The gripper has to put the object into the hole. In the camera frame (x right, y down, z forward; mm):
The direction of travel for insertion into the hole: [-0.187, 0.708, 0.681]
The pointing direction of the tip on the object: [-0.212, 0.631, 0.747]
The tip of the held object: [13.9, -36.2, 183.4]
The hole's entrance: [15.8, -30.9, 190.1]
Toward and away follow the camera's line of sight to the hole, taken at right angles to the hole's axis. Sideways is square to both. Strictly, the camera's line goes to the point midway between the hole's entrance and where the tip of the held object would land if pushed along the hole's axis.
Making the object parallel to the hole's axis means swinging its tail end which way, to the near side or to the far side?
Far side
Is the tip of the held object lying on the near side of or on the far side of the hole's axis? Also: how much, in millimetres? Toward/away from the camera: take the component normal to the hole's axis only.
Near side, 1.9 mm
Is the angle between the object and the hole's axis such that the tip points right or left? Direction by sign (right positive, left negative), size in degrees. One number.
-3
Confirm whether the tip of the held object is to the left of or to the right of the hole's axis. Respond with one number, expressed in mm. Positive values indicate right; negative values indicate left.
-3.0
